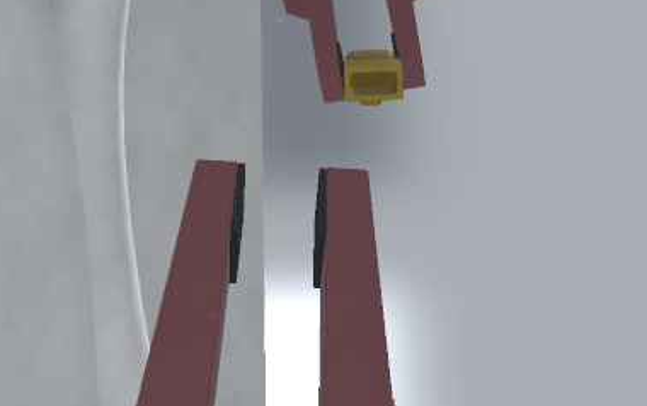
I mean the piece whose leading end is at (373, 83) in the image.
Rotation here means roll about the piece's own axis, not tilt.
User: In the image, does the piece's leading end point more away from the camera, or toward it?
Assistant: Toward
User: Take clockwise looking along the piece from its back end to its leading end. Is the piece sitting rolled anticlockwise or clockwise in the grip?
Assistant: Anticlockwise
